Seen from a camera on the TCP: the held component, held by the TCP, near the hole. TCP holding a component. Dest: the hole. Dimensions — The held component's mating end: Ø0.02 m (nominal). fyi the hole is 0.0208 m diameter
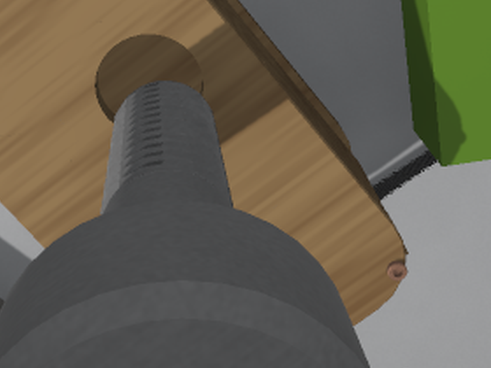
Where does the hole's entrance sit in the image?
(149, 86)
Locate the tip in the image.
(164, 127)
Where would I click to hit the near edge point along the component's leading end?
(167, 82)
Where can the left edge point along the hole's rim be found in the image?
(95, 83)
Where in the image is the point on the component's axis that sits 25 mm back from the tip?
(166, 185)
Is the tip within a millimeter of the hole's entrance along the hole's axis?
yes
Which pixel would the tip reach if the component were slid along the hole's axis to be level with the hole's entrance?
(164, 126)
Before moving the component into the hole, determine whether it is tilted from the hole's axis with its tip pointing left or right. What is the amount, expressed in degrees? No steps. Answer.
1° left
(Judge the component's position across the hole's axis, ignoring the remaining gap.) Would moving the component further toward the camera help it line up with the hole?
Yes
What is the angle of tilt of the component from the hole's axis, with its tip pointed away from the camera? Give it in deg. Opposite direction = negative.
2
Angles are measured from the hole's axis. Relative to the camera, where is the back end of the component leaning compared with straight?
Toward the camera
